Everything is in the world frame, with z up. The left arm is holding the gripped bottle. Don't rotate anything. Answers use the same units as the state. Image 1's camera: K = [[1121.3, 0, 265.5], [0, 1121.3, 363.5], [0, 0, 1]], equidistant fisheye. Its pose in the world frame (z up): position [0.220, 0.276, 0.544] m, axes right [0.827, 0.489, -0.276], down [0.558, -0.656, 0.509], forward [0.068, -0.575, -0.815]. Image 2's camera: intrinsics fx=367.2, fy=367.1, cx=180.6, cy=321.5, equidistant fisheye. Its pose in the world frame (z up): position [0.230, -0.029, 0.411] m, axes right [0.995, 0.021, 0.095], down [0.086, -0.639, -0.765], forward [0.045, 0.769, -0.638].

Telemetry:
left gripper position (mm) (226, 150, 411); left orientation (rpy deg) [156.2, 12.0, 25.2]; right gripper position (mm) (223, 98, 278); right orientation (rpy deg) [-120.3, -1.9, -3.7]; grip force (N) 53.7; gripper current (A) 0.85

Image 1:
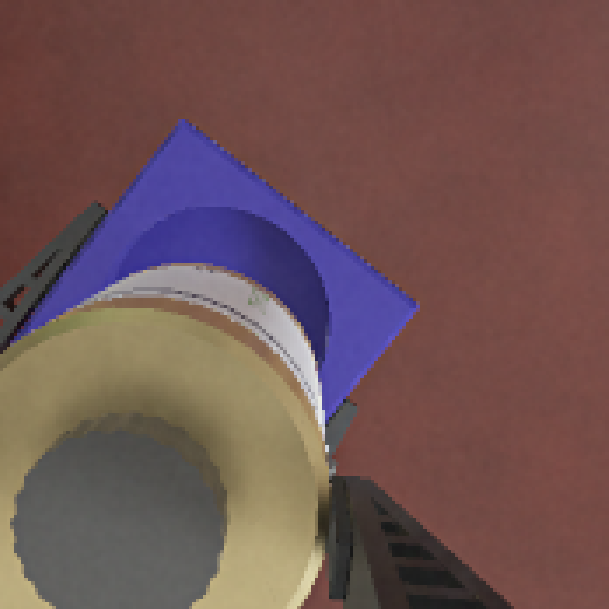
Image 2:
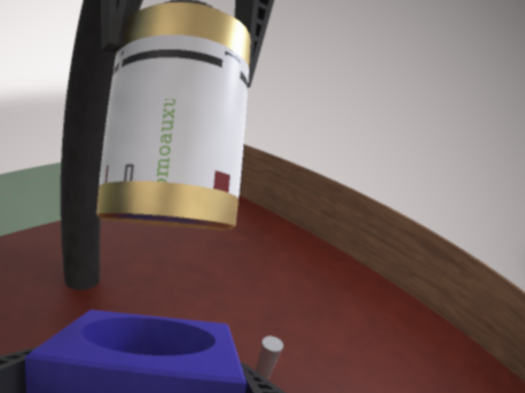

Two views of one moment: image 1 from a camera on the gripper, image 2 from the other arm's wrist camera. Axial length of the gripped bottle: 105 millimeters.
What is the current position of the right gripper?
(223, 98, 278)
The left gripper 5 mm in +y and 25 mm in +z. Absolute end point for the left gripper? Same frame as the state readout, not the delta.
(226, 155, 436)
